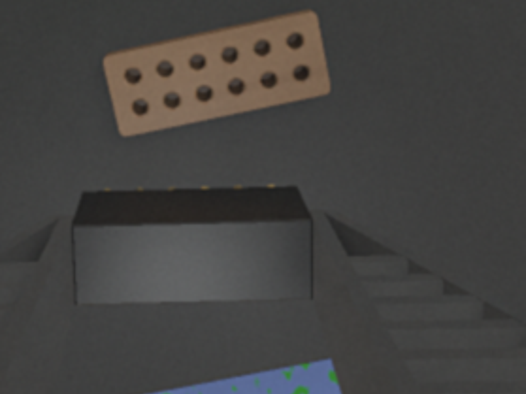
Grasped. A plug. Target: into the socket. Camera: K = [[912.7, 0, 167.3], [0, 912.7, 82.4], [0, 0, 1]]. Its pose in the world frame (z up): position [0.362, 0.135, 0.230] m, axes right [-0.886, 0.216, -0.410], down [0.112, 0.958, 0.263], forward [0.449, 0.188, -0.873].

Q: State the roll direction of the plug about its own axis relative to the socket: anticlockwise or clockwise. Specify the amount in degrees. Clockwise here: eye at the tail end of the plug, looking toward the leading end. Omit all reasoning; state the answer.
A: Clockwise, 11°
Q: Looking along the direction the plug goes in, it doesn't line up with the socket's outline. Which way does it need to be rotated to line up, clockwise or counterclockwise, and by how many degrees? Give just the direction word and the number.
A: counterclockwise 11
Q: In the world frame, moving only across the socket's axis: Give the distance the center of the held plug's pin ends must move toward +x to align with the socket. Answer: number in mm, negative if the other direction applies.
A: -7.8
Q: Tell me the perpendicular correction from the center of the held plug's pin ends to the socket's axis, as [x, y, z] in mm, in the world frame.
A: [-7.8, -19.5, -3.5]
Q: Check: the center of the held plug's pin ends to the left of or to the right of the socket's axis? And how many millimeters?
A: Left, 4.2 mm
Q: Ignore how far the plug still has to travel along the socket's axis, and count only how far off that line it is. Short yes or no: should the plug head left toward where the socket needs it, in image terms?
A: No
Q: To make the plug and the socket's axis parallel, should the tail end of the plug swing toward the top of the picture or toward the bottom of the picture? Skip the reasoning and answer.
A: Down
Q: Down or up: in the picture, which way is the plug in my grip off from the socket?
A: down
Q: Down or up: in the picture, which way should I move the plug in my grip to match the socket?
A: up
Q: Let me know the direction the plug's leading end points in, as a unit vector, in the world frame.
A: [0.42, 0.02, -0.91]
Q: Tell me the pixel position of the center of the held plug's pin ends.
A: (189, 208)
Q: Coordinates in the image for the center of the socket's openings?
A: (216, 75)
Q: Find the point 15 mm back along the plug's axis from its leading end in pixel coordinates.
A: (191, 241)
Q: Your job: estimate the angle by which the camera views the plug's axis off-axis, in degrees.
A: 18°
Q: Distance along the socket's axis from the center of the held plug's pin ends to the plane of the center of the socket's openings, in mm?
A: Hard to tell when looking along the axis: about 0 to 11 mm. A side view would settle it.
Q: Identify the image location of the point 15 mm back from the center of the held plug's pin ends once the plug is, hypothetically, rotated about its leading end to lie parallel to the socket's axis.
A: (190, 243)
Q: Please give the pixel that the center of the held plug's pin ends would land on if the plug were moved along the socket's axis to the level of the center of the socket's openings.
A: (189, 205)
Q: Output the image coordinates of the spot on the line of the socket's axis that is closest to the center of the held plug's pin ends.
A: (217, 77)
